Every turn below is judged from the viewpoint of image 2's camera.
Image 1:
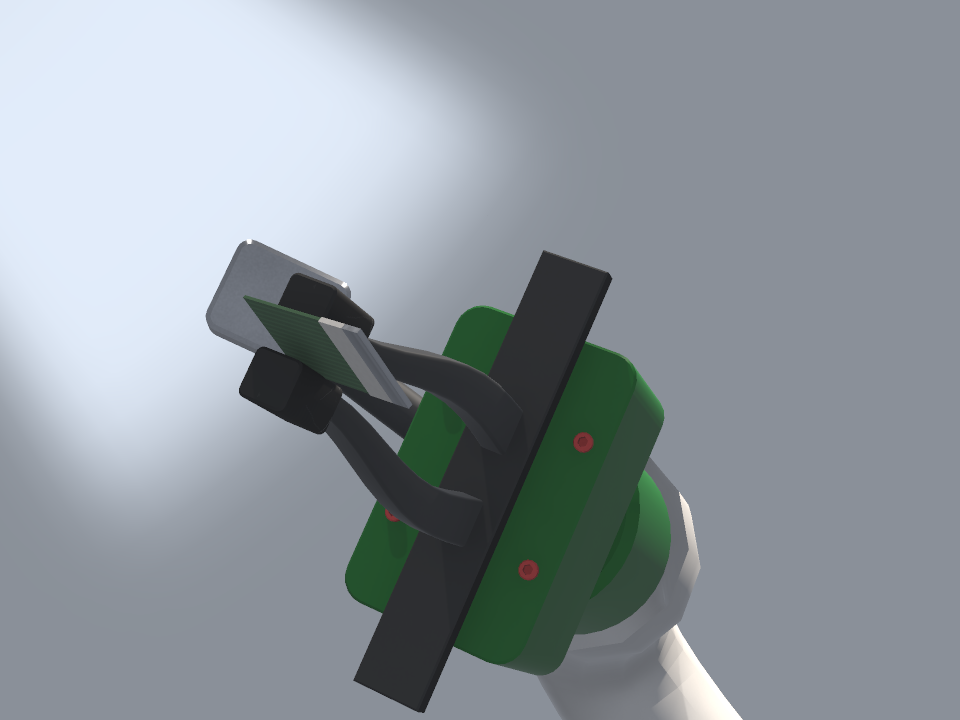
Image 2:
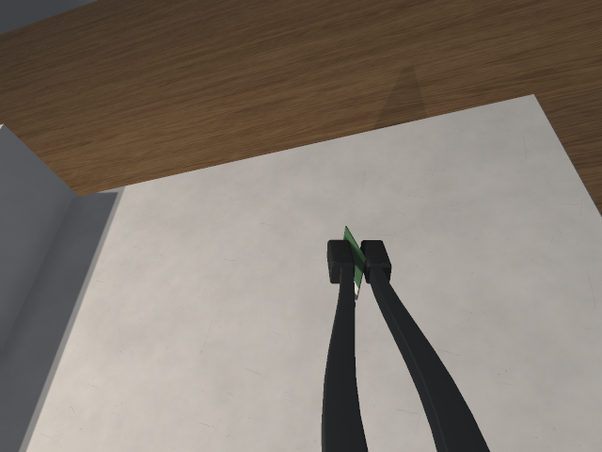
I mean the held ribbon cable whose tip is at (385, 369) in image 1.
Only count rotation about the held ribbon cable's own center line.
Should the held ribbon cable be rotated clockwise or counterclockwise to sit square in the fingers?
clockwise
